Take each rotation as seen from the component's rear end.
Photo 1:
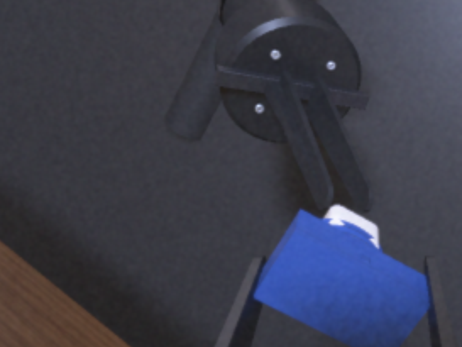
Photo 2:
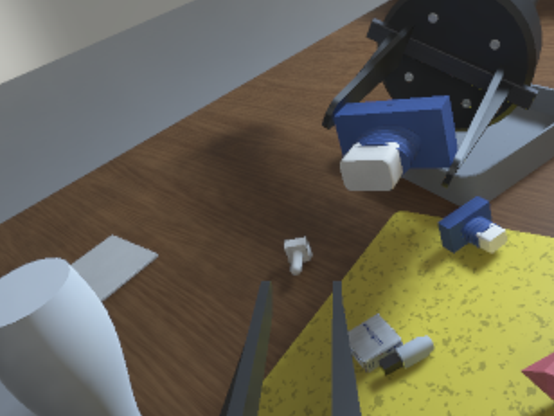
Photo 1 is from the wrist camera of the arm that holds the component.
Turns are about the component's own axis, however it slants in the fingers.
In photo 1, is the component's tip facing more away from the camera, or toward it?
Away
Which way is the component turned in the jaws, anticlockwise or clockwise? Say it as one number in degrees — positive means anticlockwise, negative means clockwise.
-32
